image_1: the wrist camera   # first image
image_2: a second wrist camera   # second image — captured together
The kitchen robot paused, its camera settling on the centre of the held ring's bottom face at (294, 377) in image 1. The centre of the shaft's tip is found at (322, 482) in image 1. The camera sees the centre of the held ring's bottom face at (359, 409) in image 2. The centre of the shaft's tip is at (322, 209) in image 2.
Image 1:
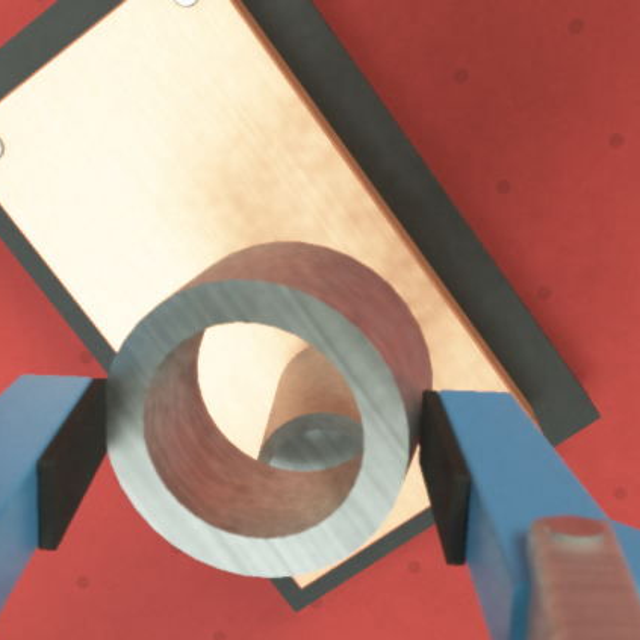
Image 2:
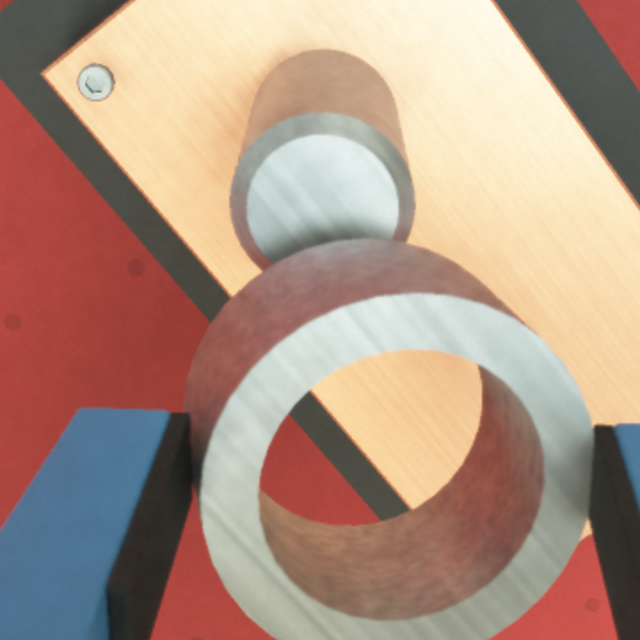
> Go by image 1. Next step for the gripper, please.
Swing the held ring's rear end 10° right and 4° to the near side, pivoting on its leading end. Shift the held ring 6 mm right and 18 mm to the far side. Then slide it straight on.
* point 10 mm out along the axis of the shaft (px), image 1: (319, 508)
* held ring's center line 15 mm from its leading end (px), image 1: (264, 415)
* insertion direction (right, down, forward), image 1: [0.07, -0.26, 0.96]
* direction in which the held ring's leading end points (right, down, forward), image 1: [0.24, -0.30, 0.92]
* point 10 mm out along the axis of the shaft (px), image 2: (322, 236)
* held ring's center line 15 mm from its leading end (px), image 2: (389, 463)
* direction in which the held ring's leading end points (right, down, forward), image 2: [-0.21, -0.31, 0.93]
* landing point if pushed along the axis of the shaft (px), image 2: (357, 371)
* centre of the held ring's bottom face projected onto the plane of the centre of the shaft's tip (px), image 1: (299, 357)
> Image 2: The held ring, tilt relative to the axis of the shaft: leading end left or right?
left
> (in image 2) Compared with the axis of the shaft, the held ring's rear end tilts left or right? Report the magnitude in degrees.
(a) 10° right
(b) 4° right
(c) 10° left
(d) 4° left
a
